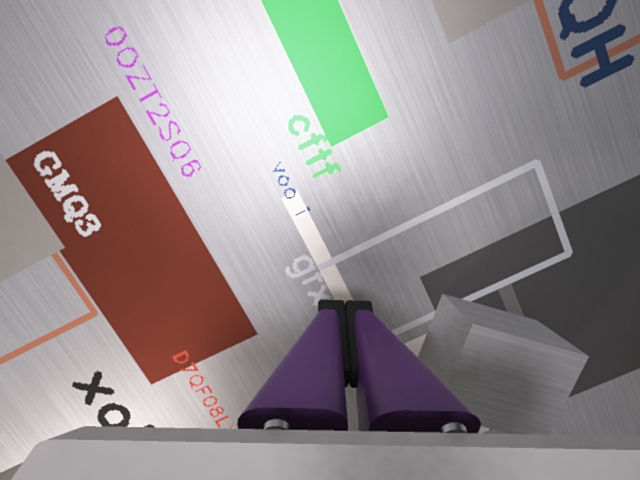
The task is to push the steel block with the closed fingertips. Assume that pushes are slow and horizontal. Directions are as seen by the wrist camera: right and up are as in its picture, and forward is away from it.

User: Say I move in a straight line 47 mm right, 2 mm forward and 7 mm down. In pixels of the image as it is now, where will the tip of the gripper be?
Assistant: (473, 326)

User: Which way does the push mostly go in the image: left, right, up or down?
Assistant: right

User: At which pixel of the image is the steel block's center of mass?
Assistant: (490, 363)

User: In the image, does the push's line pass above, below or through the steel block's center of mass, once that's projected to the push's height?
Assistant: Above it

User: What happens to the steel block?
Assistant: It slides, and turns clockwise by about 20° (seen from above).
